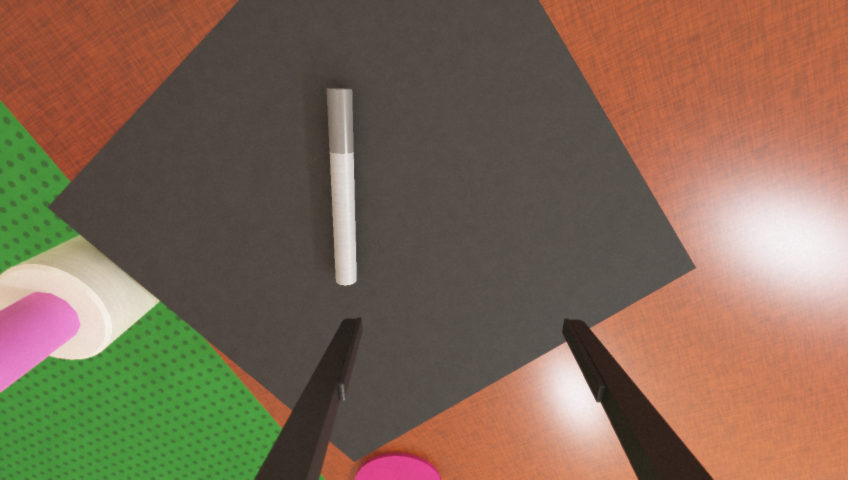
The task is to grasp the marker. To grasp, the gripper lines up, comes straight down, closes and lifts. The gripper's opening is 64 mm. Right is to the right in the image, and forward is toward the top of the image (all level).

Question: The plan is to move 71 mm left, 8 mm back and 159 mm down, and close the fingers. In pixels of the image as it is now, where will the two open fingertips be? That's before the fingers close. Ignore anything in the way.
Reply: (297, 198) and (389, 198)

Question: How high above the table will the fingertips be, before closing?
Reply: 15 mm

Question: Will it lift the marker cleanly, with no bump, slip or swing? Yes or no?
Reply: No
